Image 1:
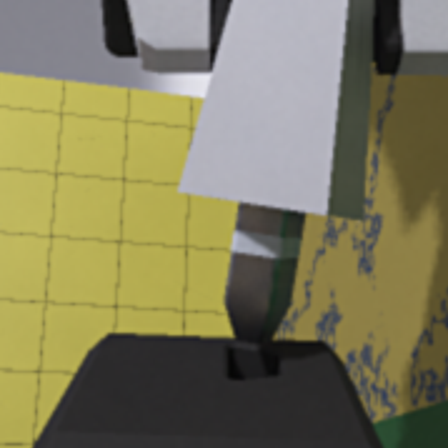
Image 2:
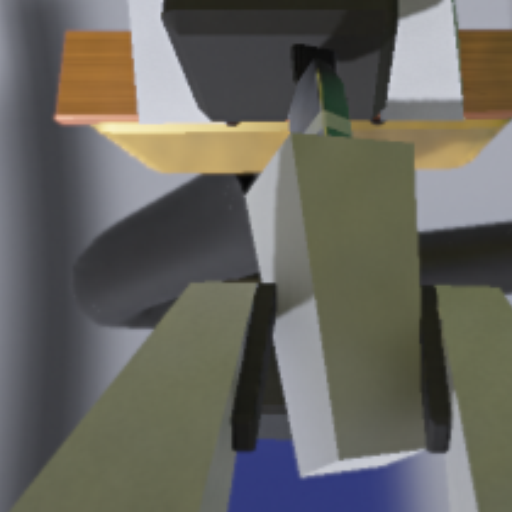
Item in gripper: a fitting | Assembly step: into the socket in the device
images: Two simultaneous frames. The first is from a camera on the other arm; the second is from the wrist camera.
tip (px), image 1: [255, 339]
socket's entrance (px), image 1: [254, 360]
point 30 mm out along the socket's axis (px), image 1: [270, 72]
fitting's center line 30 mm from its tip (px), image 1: [300, 62]
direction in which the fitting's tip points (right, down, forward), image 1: [-0.16, 0.98, 0.11]
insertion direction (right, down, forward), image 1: [-0.05, 0.97, 0.22]
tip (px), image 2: [315, 71]
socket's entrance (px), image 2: [315, 65]
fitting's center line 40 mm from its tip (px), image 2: [353, 392]
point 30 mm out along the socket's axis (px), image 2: [313, 291]
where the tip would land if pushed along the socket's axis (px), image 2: [315, 59]
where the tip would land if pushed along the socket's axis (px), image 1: [254, 355]
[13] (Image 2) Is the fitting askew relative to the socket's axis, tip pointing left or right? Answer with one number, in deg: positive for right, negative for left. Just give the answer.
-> -6
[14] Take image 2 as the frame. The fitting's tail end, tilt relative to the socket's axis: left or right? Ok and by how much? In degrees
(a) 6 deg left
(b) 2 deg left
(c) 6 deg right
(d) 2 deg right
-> c
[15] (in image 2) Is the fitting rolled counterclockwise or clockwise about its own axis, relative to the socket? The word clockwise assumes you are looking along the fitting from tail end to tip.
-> clockwise
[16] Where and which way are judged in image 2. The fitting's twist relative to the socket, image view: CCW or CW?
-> CW
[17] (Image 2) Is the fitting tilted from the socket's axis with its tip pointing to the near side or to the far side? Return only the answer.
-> far side
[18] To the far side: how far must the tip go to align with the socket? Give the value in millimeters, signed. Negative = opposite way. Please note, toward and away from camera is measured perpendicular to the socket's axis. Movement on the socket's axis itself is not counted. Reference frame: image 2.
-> 2
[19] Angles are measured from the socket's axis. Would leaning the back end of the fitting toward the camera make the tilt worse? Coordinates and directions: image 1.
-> No
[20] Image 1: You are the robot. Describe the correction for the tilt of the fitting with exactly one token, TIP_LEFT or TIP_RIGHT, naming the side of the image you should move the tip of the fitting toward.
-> TIP_RIGHT
